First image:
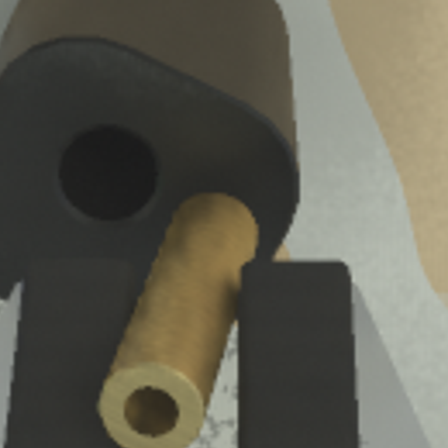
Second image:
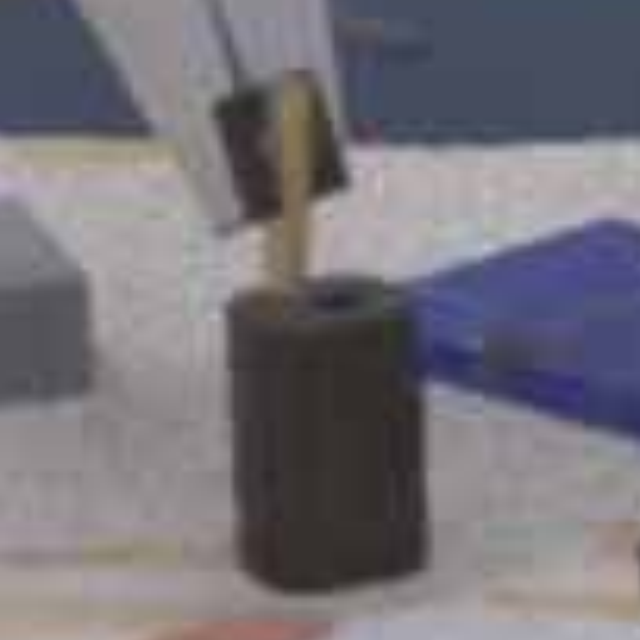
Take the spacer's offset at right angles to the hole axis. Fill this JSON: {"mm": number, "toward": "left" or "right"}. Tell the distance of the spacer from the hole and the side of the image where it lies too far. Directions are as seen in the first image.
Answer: {"mm": 8.0, "toward": "right"}
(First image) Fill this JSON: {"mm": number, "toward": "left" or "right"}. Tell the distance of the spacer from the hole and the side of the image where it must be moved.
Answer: {"mm": 8.0, "toward": "left"}
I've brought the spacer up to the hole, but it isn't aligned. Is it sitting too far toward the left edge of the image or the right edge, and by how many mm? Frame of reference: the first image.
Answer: The right edge, 8.0 mm
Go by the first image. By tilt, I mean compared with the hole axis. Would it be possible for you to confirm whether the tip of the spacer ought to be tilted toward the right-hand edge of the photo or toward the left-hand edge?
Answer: It ought to be tilted toward the left-hand edge.
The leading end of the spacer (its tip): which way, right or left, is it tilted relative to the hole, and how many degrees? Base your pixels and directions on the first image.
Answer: Right, 7.0°
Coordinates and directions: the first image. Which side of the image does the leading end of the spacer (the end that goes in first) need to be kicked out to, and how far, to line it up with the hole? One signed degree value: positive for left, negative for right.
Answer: 7.0°
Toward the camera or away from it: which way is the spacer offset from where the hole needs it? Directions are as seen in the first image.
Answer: Away
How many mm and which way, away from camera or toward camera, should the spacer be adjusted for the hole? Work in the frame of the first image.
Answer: 2.0 mm toward the camera.
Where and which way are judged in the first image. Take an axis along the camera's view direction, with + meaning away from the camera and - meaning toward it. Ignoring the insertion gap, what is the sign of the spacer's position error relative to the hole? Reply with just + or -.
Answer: +
